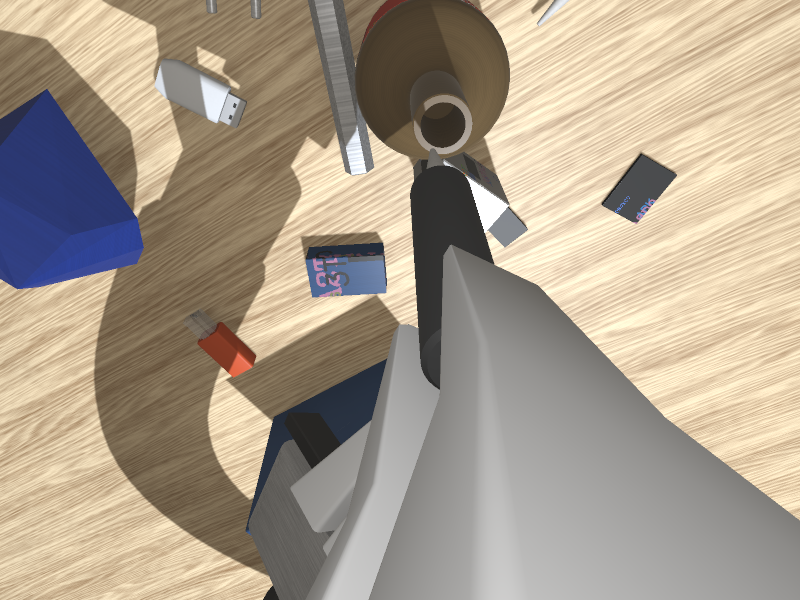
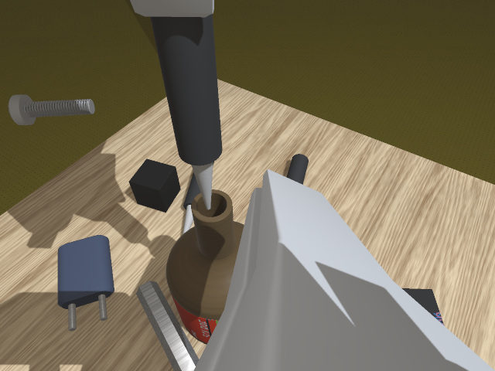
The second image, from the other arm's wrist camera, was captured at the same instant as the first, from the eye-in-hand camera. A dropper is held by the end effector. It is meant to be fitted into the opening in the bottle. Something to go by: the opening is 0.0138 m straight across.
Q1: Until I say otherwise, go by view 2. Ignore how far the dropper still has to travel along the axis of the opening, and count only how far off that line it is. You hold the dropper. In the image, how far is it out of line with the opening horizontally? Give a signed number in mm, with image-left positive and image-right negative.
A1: +1.6 mm

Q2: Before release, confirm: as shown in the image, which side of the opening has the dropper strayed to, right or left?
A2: Left

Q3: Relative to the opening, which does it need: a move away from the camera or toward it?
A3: away

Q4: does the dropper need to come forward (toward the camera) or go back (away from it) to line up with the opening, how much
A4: back, 6.5 mm
